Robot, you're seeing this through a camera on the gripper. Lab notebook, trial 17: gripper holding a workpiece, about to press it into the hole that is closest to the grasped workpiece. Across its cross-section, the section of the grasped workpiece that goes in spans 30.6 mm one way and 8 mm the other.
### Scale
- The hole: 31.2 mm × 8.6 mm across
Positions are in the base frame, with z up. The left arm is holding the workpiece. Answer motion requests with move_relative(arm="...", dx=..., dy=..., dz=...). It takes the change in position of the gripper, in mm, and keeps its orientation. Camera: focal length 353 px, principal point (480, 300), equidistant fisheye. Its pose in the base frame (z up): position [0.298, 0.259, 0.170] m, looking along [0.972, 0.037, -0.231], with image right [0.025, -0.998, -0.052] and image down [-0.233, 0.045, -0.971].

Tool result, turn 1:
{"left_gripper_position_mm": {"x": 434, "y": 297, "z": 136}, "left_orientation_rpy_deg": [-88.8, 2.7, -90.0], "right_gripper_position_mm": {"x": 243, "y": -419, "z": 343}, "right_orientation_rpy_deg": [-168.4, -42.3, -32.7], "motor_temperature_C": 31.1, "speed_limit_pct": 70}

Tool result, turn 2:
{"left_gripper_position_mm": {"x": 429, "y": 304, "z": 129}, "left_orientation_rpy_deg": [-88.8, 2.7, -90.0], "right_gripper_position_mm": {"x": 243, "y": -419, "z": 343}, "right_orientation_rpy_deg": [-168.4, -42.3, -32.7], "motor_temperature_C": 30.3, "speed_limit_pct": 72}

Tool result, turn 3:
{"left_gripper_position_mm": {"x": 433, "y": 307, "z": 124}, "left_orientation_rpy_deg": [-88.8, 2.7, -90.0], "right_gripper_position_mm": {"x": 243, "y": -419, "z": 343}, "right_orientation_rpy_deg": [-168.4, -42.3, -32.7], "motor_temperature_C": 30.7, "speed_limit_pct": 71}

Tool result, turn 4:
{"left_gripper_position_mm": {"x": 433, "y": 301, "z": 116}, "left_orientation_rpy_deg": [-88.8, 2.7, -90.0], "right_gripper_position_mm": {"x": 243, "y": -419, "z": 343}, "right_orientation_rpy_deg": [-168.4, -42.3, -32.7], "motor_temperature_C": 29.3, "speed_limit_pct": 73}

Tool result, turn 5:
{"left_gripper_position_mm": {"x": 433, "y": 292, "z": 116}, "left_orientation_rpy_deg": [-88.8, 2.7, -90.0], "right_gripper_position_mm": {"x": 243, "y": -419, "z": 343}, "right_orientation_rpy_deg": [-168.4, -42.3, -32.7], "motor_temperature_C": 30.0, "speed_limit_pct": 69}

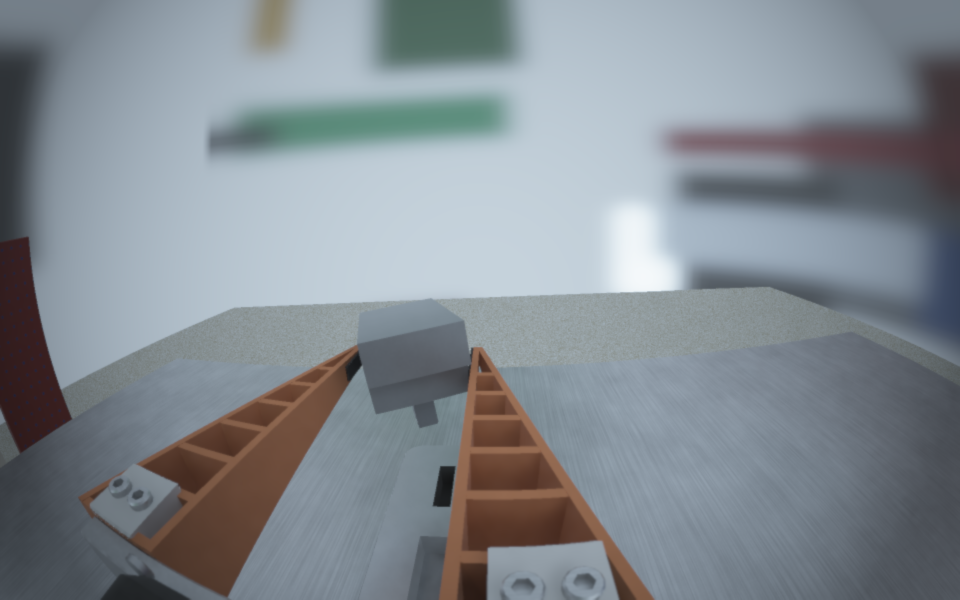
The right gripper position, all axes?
{"x": 243, "y": -419, "z": 343}

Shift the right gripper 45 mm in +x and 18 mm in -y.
move_relative(arm="right", dx=45, dy=-18, dz=0)
